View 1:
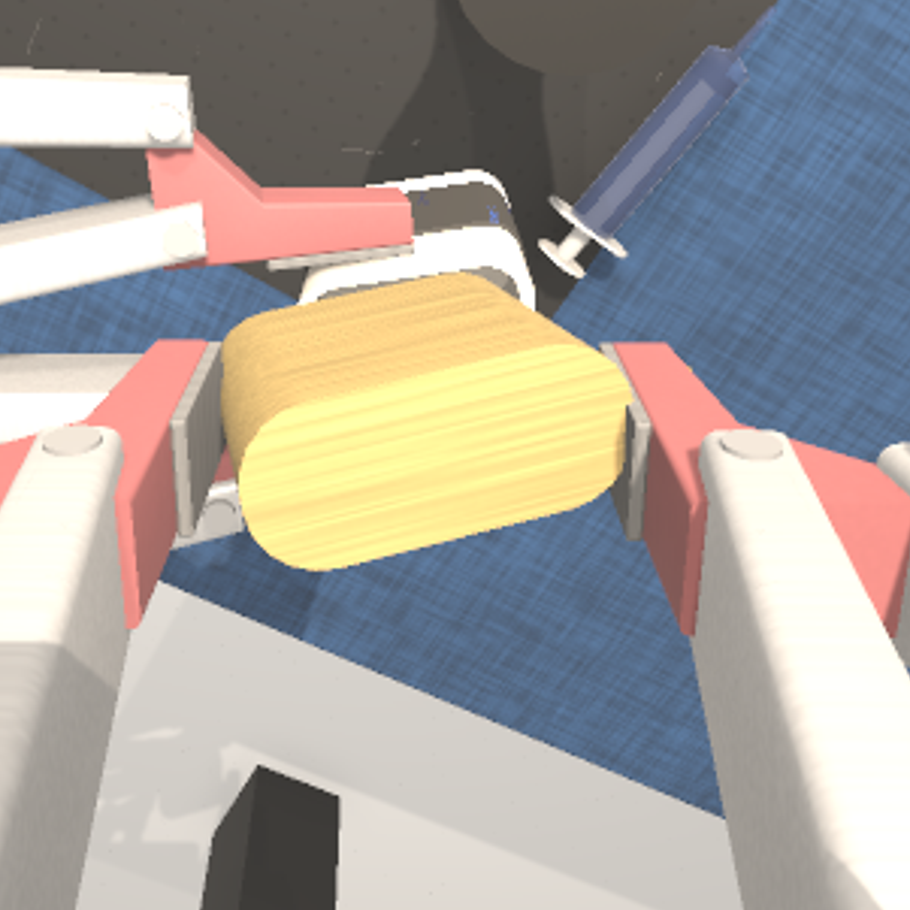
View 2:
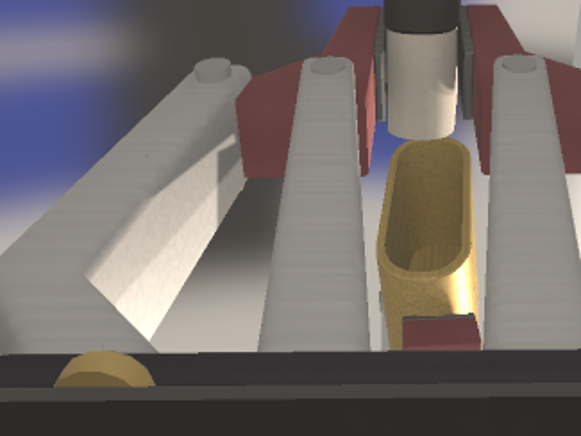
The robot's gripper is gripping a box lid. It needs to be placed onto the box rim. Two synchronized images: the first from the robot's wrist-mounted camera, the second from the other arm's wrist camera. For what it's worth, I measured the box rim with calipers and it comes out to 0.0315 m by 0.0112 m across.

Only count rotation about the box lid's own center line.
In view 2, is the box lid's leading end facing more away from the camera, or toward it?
toward
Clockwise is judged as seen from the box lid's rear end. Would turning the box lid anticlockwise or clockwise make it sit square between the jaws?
clockwise
